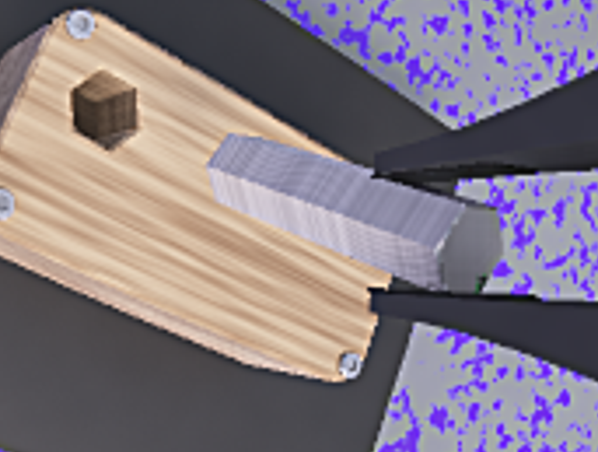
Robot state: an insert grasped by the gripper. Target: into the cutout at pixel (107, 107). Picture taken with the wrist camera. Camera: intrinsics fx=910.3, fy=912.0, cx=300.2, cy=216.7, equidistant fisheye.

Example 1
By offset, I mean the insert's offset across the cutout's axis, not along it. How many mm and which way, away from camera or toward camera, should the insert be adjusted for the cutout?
11.4 mm toward the camera.
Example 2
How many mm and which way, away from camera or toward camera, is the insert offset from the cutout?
11.4 mm away from the camera.
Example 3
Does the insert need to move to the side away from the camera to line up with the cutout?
No
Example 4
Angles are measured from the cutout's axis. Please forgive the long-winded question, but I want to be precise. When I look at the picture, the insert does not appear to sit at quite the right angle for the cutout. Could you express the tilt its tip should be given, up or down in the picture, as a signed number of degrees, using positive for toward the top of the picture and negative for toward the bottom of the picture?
-15°
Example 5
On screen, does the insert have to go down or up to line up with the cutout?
Up
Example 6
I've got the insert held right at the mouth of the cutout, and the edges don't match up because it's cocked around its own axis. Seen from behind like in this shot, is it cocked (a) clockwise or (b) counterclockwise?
b
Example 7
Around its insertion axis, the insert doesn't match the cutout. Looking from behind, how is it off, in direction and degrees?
Counter-clockwise by 21°
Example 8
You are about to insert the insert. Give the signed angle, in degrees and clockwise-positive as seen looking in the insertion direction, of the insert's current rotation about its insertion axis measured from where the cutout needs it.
-21°
